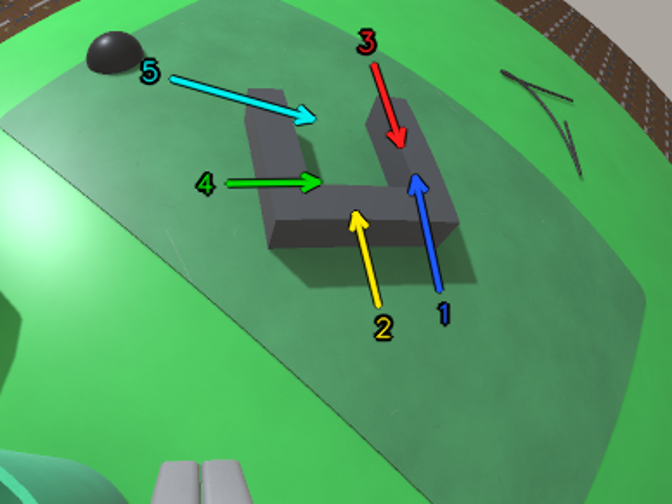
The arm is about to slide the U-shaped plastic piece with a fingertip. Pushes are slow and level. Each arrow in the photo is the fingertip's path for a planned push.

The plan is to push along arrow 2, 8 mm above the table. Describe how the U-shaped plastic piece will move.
It slides along with almost no turn.
